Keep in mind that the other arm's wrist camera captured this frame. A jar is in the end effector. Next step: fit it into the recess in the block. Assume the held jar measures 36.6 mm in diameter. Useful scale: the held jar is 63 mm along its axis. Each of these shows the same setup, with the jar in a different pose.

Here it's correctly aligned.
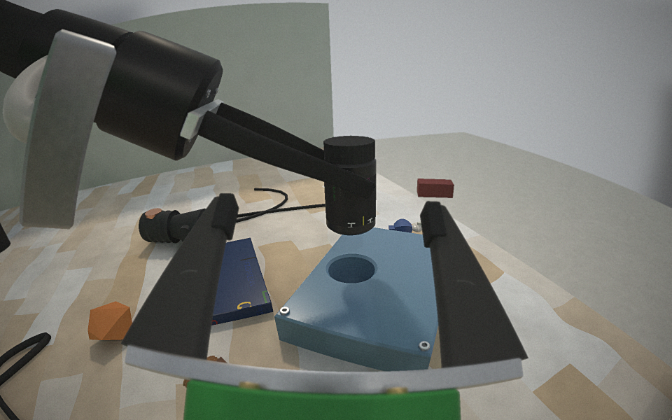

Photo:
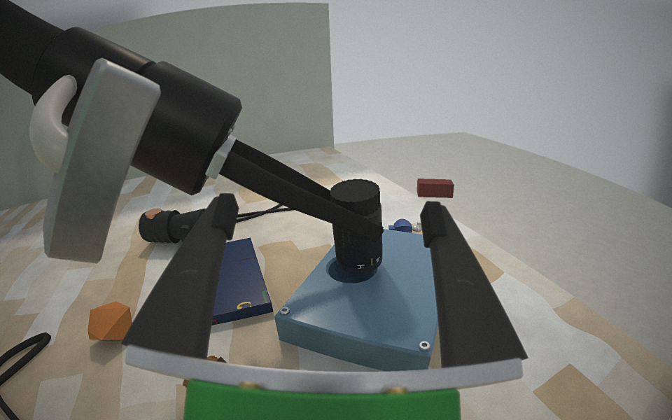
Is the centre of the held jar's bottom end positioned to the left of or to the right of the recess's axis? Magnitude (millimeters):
Right, 6.4 mm
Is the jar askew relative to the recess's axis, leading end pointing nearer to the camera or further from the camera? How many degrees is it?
Further, 7°
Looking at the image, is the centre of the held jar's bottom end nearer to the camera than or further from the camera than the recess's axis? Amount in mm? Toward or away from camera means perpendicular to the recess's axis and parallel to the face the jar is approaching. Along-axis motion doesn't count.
Further, 1.9 mm
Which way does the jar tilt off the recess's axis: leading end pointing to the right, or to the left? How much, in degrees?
Right, 3°
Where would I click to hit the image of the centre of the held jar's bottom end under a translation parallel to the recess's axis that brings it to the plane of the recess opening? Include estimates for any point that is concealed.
x=359, y=266

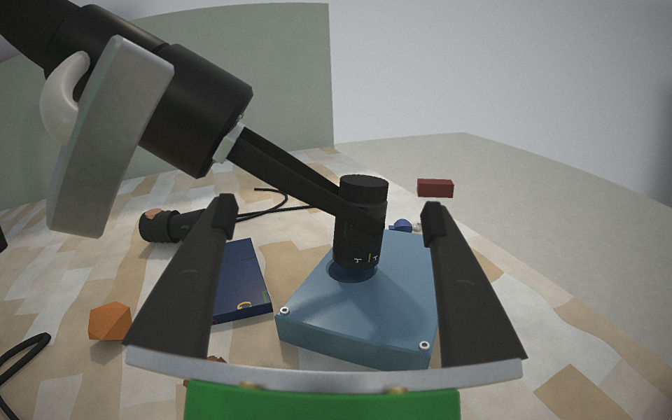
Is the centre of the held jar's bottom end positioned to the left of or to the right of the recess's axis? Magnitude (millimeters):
Right, 3.0 mm
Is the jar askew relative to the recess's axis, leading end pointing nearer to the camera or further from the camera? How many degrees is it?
Nearer, 5°
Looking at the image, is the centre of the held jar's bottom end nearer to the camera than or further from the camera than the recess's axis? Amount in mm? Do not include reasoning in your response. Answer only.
Nearer, 4.1 mm
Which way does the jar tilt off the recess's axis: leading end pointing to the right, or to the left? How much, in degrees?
Left, 6°
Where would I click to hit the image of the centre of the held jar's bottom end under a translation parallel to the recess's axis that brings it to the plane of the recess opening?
x=355, y=270
